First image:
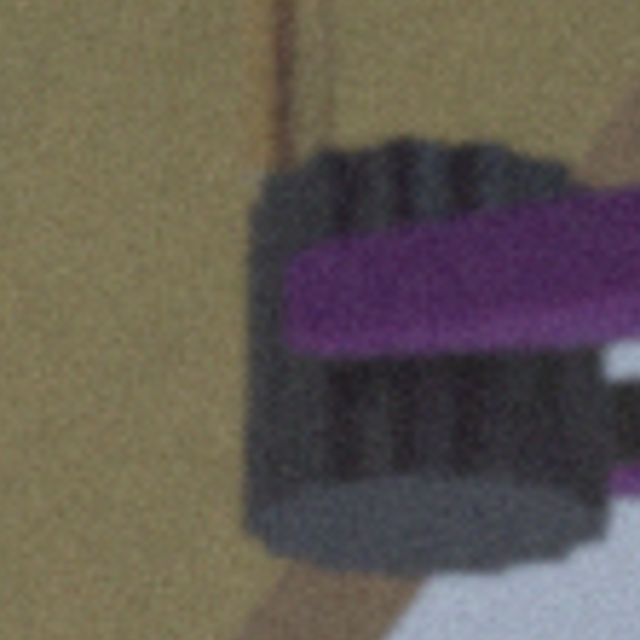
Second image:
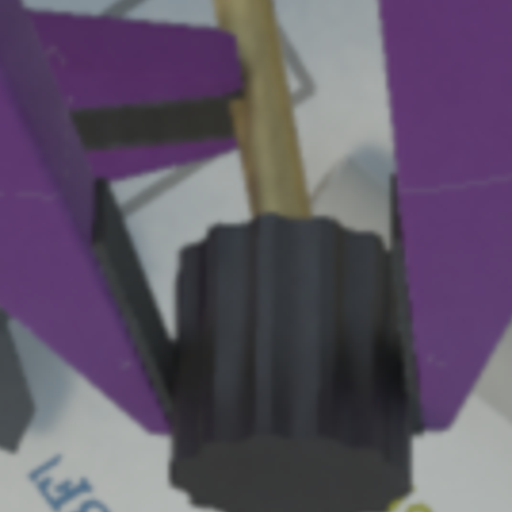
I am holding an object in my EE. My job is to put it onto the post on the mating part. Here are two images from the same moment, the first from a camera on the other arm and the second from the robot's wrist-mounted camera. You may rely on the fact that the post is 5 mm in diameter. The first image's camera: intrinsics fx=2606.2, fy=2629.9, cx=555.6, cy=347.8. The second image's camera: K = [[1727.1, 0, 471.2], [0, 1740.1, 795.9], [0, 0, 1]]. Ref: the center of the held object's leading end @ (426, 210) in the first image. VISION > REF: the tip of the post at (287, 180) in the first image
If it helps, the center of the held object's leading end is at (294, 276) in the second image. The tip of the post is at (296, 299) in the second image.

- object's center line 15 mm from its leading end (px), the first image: (428, 498)
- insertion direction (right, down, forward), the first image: [-0.01, -0.98, 0.17]
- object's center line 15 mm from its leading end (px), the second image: (291, 464)
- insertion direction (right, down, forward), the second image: [-0.18, -0.97, 0.18]
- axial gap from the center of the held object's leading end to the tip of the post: 2 mm
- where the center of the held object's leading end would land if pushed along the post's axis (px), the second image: (290, 255)
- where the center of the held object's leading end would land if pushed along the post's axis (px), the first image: (425, 177)

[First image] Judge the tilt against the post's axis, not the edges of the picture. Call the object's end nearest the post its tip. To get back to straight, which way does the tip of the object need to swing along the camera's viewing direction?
Toward the camera

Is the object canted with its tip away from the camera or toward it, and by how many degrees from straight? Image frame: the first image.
Tip away from the camera, 10.3°

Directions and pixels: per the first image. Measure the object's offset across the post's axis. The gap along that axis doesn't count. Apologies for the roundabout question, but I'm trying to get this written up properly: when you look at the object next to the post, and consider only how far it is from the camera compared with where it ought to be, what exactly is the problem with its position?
It's too close to the camera

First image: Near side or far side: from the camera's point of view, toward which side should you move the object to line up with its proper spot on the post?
Far side
